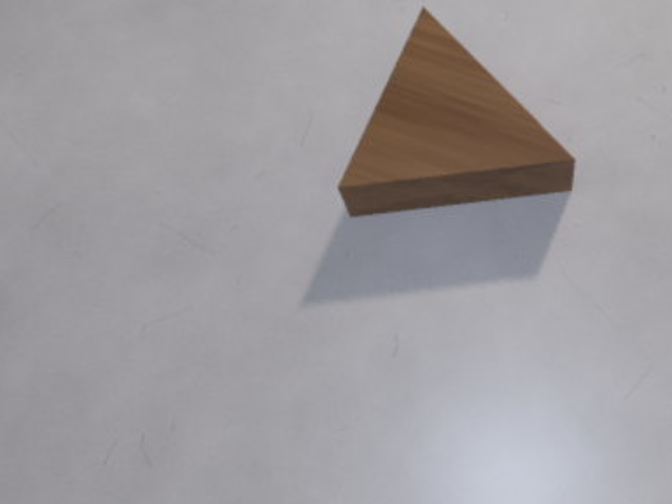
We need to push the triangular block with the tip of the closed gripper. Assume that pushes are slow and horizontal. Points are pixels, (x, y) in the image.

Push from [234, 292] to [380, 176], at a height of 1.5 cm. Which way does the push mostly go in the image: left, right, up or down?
right

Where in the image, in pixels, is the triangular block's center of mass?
[448, 132]

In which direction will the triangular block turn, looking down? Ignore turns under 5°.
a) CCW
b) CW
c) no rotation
c
